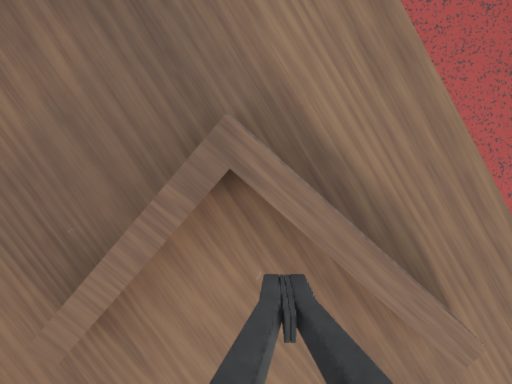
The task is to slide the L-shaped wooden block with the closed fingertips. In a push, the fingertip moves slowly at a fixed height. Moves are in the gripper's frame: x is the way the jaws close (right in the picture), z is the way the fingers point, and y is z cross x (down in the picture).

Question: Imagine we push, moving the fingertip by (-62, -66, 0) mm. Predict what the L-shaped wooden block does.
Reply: It slides along with almost no turn.

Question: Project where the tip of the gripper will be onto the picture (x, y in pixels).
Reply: (144, 147)

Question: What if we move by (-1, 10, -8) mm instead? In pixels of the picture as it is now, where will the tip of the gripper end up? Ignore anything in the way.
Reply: (282, 314)

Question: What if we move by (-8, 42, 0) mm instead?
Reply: (267, 364)
